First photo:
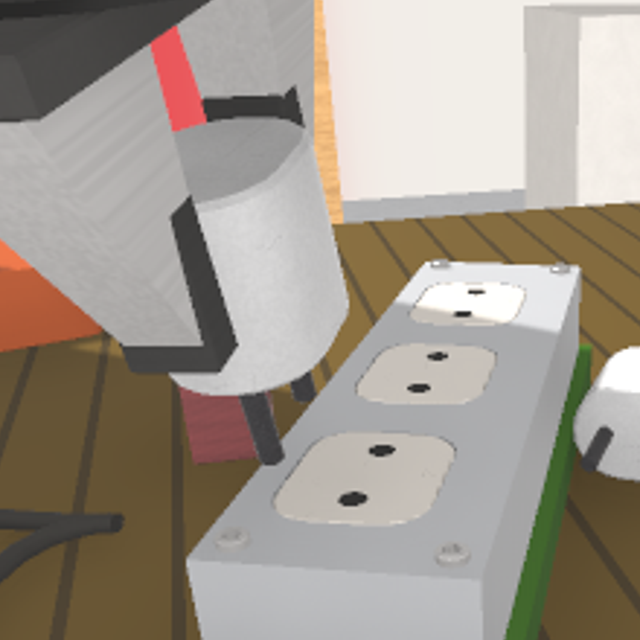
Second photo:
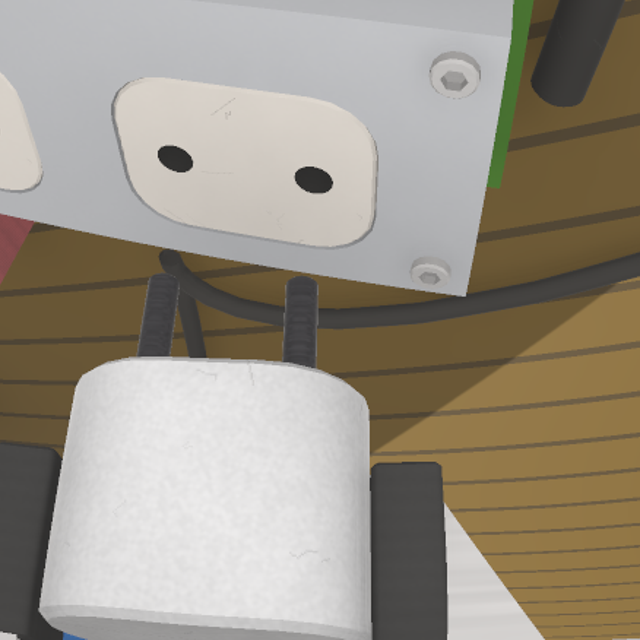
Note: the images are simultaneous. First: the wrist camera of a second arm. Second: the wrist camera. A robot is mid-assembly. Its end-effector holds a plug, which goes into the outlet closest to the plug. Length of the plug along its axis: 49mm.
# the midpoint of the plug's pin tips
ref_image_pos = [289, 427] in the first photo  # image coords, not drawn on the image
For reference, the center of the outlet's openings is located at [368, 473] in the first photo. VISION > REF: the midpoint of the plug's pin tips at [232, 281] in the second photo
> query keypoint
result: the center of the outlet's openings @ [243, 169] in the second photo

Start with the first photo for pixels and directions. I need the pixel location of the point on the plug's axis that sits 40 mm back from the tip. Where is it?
[227, 215]
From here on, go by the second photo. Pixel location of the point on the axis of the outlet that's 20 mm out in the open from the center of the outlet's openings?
[196, 290]
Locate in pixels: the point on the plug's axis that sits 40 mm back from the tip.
[208, 568]
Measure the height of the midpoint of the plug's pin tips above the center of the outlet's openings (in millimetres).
8 mm
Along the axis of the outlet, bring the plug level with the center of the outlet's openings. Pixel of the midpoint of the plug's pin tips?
[248, 235]
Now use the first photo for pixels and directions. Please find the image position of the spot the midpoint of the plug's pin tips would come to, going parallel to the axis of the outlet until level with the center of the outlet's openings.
[295, 468]
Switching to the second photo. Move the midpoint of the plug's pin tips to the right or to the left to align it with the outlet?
left
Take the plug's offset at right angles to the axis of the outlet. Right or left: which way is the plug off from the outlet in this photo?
It's off to the right.
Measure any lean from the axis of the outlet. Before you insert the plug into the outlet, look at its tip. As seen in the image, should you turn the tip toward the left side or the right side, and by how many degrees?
The right side, 11 degrees
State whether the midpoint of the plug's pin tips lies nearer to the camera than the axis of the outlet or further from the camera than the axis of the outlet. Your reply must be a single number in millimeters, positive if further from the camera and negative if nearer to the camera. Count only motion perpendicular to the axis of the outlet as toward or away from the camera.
13
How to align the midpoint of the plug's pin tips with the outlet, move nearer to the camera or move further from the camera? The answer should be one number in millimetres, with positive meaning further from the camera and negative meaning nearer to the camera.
-13
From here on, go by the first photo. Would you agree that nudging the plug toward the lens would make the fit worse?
No
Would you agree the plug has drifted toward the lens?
No
